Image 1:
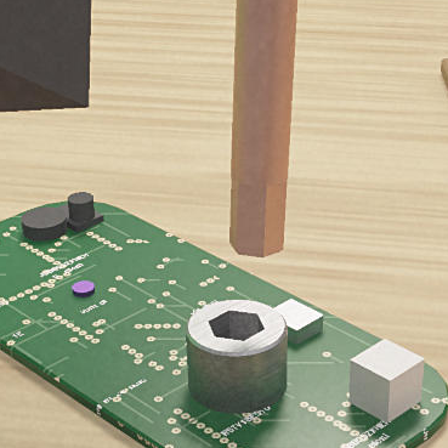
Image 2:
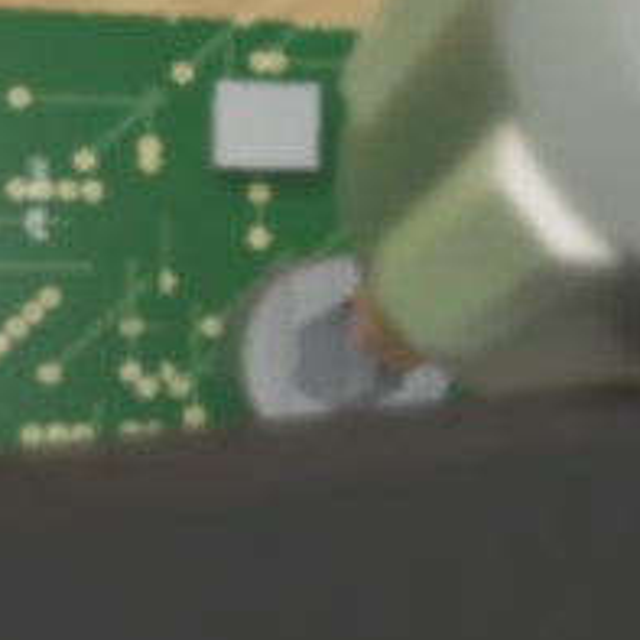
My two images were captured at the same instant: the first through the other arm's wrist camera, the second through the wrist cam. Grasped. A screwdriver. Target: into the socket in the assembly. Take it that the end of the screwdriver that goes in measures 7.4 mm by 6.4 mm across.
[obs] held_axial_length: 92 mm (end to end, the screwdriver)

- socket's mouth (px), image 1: (236, 325)
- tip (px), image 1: (256, 249)
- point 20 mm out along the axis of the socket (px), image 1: (233, 193)
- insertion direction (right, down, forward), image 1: [0.02, 0.82, 0.58]
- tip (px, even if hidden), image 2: (405, 318)
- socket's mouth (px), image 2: (350, 358)
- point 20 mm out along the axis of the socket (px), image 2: (417, 366)
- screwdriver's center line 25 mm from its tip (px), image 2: (475, 263)
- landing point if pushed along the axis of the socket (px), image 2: (368, 316)
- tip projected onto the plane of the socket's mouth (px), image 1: (256, 320)

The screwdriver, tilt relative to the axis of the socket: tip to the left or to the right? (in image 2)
right

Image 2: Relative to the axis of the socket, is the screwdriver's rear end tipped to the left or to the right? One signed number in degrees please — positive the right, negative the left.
-3.5

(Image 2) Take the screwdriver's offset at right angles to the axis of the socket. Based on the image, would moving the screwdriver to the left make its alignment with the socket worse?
No

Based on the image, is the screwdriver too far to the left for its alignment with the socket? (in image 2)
No

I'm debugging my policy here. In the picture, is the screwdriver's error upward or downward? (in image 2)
Upward

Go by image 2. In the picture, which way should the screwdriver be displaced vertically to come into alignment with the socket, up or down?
Down

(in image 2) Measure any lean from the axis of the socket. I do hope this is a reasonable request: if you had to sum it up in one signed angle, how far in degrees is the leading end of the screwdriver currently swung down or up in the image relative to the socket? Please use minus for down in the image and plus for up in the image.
-7.6°

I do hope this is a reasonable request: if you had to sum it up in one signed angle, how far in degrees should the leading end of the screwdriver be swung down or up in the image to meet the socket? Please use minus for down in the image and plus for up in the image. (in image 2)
+7.6°

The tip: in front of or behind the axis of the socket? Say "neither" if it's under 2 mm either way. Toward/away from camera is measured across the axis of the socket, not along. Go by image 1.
neither

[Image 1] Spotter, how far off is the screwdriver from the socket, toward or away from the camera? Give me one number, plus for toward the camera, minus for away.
-1 mm
